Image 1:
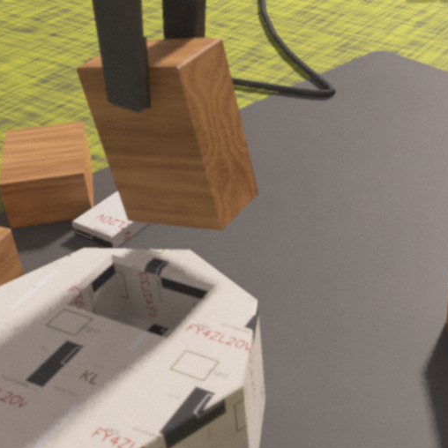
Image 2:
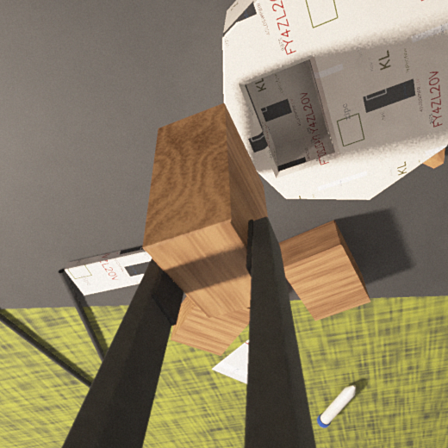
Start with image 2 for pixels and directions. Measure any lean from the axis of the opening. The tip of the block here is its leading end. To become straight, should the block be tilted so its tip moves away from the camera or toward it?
It should be tilted so its tip moves away from the camera.
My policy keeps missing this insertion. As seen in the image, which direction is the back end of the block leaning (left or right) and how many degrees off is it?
Right, 3 degrees
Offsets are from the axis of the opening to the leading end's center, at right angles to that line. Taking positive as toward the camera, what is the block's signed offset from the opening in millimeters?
-5.9 mm
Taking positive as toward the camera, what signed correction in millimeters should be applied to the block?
+5.9 mm
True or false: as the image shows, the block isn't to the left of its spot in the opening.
False
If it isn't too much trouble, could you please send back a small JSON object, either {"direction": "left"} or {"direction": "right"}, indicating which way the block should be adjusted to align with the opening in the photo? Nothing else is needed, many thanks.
{"direction": "right"}
